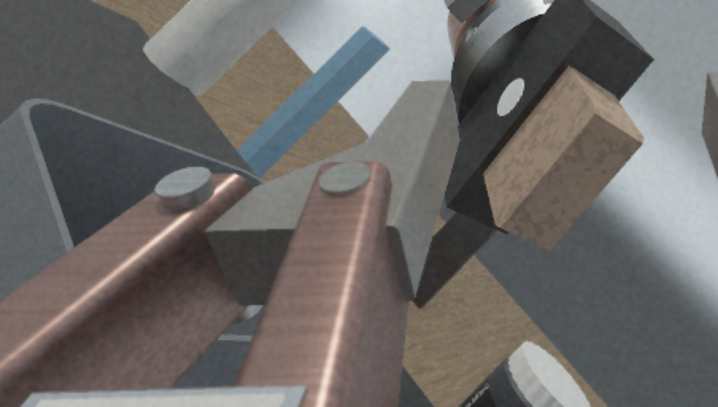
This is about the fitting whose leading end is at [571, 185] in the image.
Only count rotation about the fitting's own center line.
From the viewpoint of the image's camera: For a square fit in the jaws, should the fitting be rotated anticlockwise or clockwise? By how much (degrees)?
13° clockwise
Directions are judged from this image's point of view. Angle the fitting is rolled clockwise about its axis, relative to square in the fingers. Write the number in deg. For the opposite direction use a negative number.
-13
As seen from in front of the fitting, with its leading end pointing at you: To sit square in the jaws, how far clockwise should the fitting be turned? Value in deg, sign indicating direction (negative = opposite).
13
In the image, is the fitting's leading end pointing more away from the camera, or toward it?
toward
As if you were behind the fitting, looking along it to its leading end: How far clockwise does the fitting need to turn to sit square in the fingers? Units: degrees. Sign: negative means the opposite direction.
-13
